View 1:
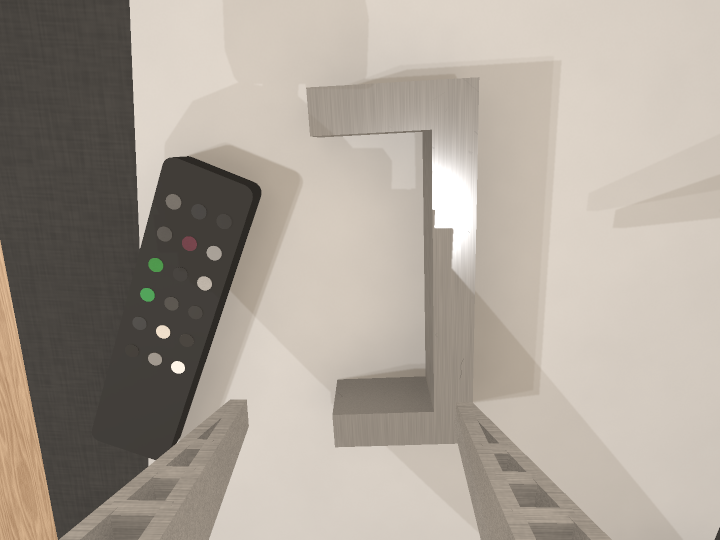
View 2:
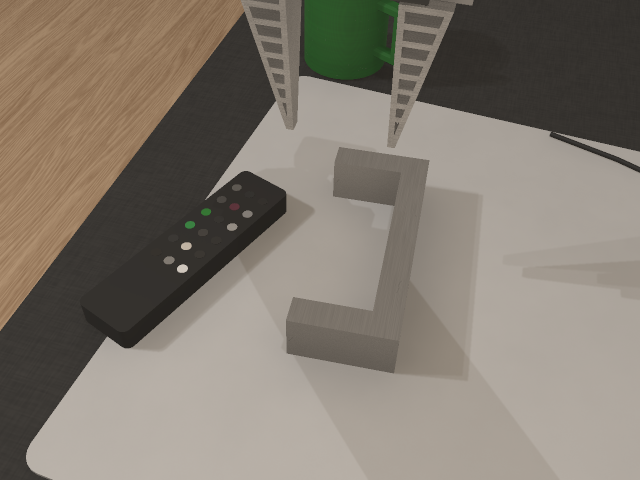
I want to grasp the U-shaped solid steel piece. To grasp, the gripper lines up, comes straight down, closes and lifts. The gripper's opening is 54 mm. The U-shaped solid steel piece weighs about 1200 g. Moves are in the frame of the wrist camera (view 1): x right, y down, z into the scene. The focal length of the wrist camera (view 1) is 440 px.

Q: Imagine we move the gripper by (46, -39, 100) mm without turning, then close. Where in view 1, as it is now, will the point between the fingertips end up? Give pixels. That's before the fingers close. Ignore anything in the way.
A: (448, 267)

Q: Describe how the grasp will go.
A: It's held firmly, and lifts cleanly.
